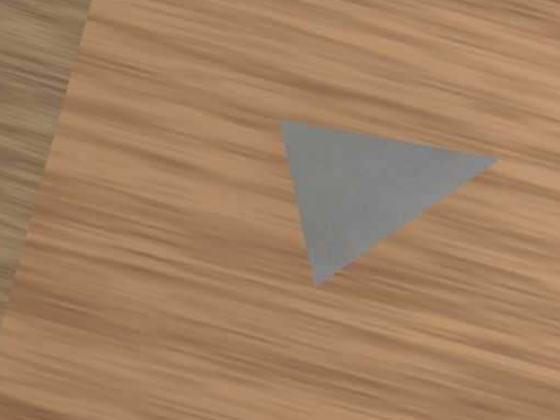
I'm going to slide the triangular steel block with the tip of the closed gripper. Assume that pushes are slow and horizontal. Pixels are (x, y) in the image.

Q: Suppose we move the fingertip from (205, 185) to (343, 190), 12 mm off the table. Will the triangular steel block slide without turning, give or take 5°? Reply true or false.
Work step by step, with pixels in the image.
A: In the image, it goes mostly right.
The center of mass is at (366, 188).
The push's line passes through the center of mass.
Pushing right, through the center of mass, slides it with almost no turn.
Answer: true
